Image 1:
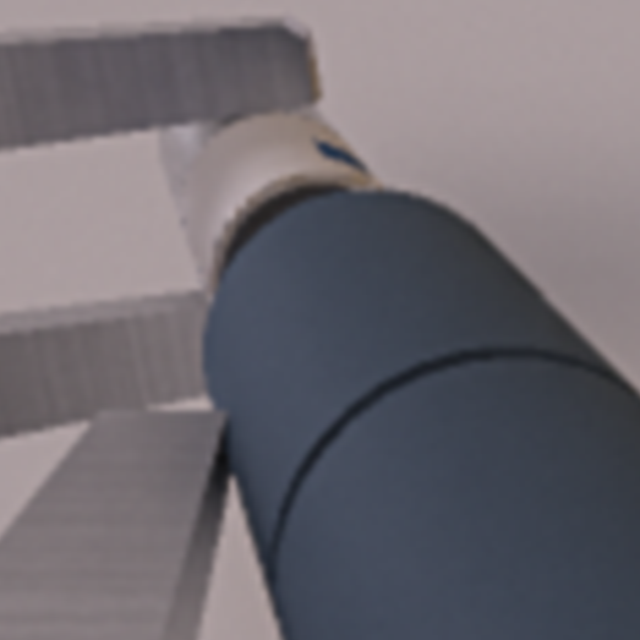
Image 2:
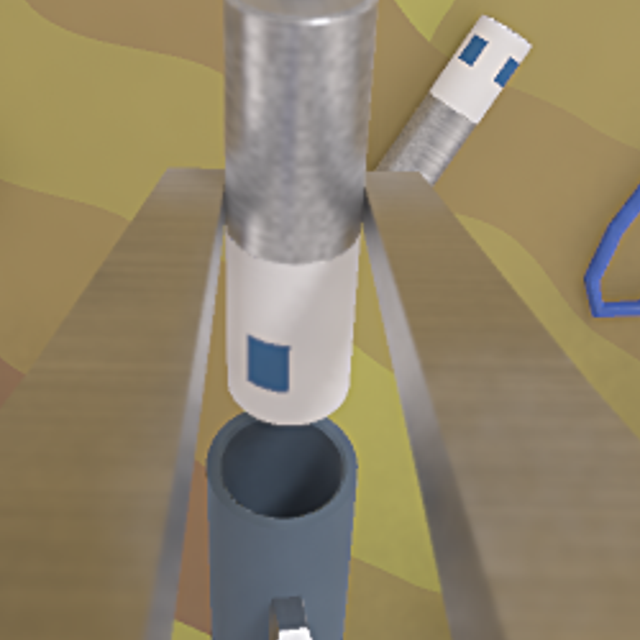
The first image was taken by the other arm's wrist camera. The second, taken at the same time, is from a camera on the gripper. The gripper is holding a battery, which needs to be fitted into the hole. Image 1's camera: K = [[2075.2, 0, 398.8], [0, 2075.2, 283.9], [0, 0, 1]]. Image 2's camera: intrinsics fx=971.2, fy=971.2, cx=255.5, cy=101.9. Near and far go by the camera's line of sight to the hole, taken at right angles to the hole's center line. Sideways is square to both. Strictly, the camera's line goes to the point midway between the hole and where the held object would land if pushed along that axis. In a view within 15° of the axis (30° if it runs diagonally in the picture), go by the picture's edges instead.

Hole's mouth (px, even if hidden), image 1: (366, 349)
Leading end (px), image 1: (318, 281)
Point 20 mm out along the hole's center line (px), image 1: (318, 268)
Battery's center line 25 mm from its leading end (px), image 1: (273, 201)
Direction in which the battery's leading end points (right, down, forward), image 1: [0.18, 0.24, -0.95]
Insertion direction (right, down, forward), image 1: [0.18, 0.24, -0.95]
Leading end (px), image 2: (288, 379)
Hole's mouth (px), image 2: (281, 462)
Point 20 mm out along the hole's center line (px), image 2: (285, 345)
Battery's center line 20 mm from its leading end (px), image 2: (292, 245)
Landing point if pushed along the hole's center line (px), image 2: (285, 466)
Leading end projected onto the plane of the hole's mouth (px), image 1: (355, 344)
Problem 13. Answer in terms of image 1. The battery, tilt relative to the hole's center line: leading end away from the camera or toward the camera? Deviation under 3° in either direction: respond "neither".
neither
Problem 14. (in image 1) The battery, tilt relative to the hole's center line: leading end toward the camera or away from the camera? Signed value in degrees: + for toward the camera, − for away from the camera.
0
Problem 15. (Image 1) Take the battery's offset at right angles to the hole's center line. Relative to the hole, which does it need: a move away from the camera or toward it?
away
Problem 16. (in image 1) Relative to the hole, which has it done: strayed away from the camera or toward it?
toward
